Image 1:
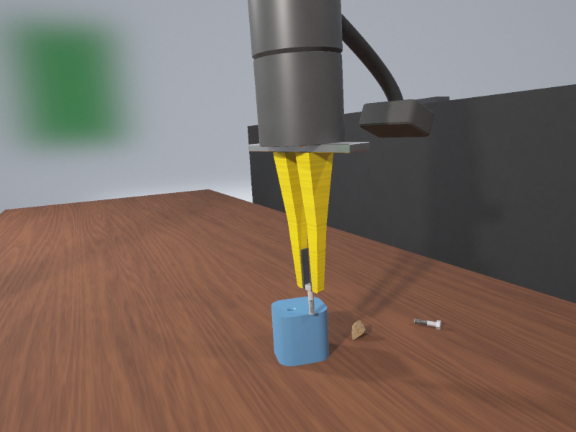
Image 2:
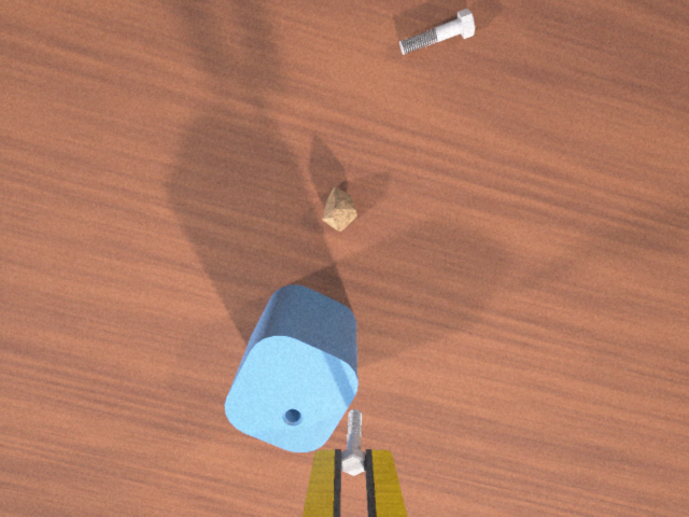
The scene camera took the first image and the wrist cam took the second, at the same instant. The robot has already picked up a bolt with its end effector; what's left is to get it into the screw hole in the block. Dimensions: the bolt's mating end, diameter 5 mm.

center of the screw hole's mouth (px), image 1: [291, 309]
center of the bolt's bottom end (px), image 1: [312, 313]
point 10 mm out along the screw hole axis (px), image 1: [290, 298]
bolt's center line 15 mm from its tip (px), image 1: [311, 296]
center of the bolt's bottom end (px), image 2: [355, 414]
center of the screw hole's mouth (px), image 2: [292, 417]
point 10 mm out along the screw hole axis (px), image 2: [289, 435]
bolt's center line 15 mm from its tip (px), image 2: [354, 442]
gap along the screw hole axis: 2 mm
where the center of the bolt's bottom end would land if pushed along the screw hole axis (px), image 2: [355, 411]
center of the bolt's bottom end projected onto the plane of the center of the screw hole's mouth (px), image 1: [312, 315]
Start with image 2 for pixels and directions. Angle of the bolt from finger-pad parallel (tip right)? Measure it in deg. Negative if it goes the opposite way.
3
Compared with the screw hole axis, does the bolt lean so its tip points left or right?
right
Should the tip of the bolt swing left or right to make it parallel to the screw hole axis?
left
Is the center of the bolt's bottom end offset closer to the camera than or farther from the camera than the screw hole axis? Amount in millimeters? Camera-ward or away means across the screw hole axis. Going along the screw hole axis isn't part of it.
5 mm closer
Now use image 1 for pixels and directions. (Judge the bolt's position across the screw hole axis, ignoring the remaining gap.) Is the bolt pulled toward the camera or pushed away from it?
pulled
